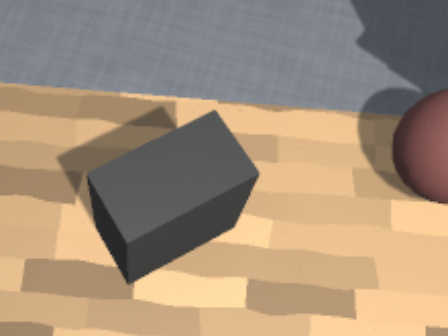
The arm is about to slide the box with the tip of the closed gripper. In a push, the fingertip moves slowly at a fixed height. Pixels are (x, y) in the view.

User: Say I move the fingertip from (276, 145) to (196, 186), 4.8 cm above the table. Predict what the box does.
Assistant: It slides along with almost no turn.
